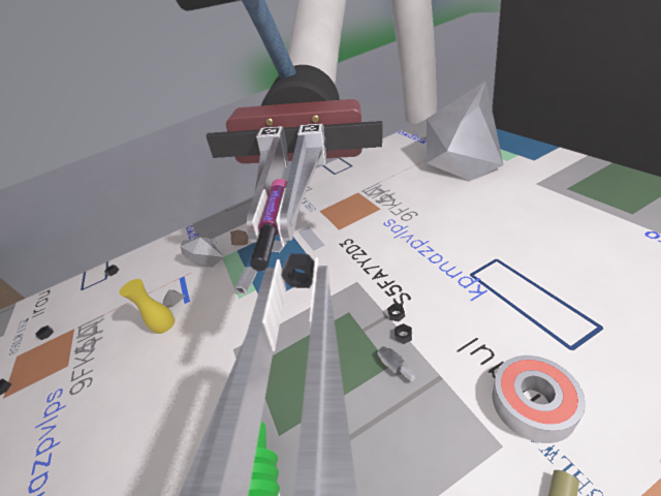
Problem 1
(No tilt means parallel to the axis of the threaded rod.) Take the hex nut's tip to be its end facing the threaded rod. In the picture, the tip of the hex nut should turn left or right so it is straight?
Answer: left
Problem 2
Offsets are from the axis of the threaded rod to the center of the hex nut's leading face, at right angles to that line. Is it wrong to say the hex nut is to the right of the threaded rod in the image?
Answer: No
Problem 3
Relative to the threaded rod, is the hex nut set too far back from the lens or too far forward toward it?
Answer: Too far forward toward the lens, 11.2 mm.
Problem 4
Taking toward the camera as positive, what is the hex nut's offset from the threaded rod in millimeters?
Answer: 11.2 mm
